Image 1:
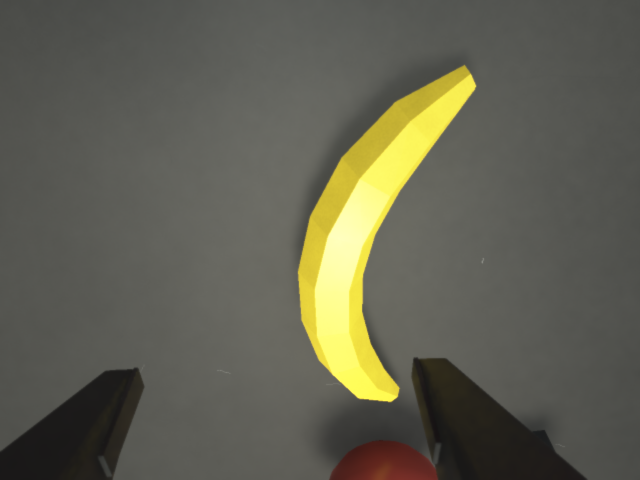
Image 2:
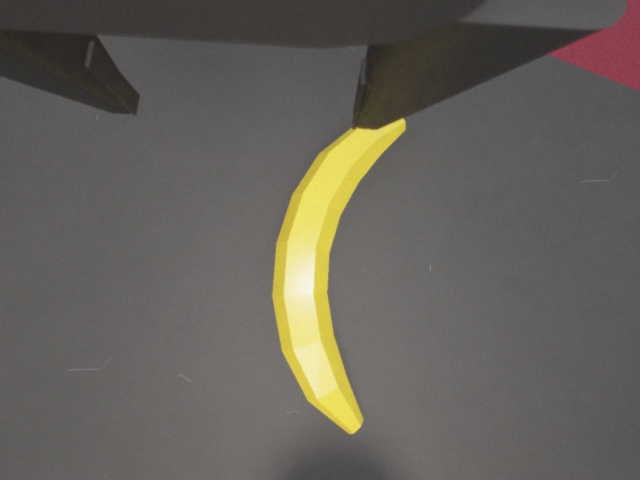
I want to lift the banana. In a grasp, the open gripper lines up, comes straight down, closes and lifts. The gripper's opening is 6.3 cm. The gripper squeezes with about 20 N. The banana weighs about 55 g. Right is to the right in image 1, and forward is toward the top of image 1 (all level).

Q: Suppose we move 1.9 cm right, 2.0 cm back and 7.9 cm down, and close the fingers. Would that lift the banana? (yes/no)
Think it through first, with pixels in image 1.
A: Open fingertips: (258, 256) and (416, 250)
Their height above the table: 0.9 cm
Way in: clear.
The fingers overlap it by 1.4 cm from their tips.
Width at the pads: 2.7 cm
Once gripped, the pads press on it about 10° from head-on.
Weight: about 55 g
Center of mass: (354, 273), 1.2 cm horizontally from the middle of where it's gripped
The pads can hold that.
Answer: yes

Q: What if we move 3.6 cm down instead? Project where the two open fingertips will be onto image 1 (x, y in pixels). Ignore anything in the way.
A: (177, 283) and (388, 275)

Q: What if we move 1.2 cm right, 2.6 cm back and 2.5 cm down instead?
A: (222, 371) and (426, 363)

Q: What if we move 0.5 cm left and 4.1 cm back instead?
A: (153, 479) and (378, 470)
